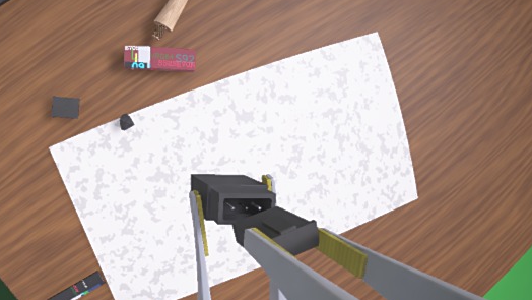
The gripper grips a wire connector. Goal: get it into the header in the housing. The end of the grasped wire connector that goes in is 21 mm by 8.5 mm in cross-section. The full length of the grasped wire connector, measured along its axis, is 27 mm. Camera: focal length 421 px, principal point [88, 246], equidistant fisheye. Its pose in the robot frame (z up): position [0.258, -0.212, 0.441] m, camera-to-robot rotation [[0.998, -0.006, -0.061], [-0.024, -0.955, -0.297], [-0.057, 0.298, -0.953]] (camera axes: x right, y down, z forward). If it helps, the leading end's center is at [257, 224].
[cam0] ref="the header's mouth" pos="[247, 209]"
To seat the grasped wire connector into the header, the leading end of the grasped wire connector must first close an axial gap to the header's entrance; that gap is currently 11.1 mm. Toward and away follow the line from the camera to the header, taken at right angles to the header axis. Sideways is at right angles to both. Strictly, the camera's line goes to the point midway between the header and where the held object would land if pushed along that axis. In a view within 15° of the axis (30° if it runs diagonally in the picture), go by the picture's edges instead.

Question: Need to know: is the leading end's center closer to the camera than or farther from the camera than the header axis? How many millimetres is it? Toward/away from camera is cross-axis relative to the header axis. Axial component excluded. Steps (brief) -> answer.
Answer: Leading end at [257, 224], header at [247, 209]
Gap along the axis ≈ 11.1 mm
Pushed straight in, it lands at [247, 217]
Its miss has a component of 4.2 px farther from the camera
Scale that way ≈ 2.2 px/mm
Offset = 4.2 / 2.2 = 1.9 mm
=> 1.9 mm farther
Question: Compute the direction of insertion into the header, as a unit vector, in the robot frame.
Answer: [-0.05, 0.01, -1.00]
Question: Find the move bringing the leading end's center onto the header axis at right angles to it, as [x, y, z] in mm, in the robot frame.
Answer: [-0.2, 3.4, 0.0]
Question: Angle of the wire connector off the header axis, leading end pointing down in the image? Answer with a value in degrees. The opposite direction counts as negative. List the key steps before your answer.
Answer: Leading end at [257, 224]
20 mm back along its center line: [281, 238]
If it were straight, that would be at [278, 239]
The difference has a component of 2.1 px up in the image
At about 2.89 px/mm, that's 2.1 / 2.89 = 0.7 mm
Its tail end leans asin(0.7 / 20) = 2° that way, so its leading end points down in the image
=> 2
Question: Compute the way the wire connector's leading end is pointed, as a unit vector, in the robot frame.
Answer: [-0.11, 0.00, -0.99]
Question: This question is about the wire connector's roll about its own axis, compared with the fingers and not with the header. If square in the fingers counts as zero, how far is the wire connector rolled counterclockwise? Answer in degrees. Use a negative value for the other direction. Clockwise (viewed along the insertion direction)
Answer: 19
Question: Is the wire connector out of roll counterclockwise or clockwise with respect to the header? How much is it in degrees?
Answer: 19° counterclockwise
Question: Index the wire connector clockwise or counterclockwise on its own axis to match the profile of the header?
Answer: Clockwise
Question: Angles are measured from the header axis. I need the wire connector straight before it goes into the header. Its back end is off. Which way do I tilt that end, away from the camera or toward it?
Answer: Toward the camera.
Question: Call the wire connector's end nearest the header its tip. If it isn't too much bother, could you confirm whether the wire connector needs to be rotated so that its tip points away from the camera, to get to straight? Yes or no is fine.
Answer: Yes
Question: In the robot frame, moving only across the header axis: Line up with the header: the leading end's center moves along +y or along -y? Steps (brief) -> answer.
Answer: Move down in the image ≈ -2.8 mm, along [-0.51, -0.86, 0.02]
Move farther from the camera ≈ -1.9 mm, along [0.86, -0.51, -0.05]
y: -2.8 × -0.86 + -1.9 × -0.51 = 3.4 mm
=> +y
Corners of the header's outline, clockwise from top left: [223, 198], [272, 198], [270, 219], [222, 220]
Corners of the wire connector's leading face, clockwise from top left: [231, 223], [278, 205], [282, 225], [236, 243]
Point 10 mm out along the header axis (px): [256, 214]
